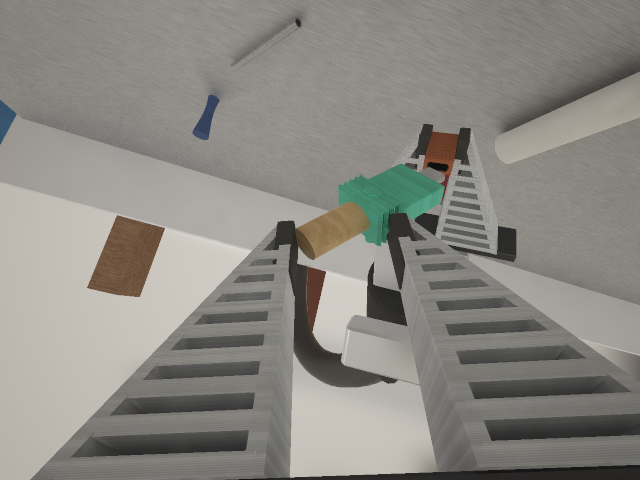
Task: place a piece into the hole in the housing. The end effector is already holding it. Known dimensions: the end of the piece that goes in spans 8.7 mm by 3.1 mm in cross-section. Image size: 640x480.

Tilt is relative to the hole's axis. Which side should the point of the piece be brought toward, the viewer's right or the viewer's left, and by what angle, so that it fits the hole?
The viewer's left, 34°

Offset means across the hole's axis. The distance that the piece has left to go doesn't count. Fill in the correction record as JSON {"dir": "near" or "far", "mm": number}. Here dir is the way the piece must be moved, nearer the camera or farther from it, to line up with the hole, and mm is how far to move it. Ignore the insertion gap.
{"dir": "far", "mm": 14.4}

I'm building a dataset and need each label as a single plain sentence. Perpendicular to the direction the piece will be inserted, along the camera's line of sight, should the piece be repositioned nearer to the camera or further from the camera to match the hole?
It should be repositioned further from the camera.
